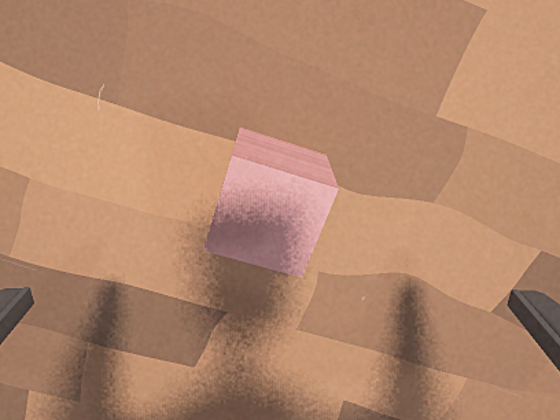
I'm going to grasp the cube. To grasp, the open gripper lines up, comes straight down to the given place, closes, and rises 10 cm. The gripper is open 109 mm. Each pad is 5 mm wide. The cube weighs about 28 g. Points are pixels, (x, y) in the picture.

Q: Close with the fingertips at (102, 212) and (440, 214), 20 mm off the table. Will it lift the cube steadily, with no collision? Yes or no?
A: Yes
